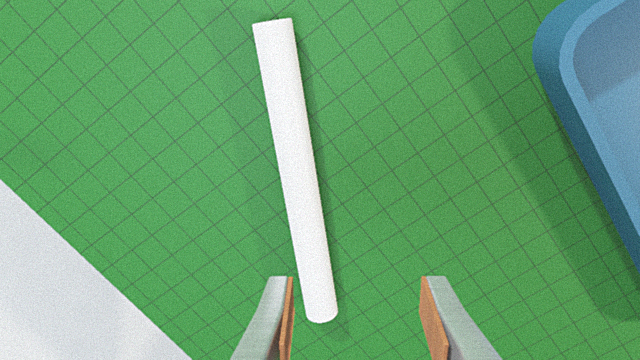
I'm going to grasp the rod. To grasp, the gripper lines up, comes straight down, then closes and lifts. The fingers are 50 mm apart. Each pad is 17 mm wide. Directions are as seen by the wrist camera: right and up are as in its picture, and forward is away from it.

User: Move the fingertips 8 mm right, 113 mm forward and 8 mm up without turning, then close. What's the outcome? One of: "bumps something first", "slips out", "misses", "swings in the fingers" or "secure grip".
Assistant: bumps something first
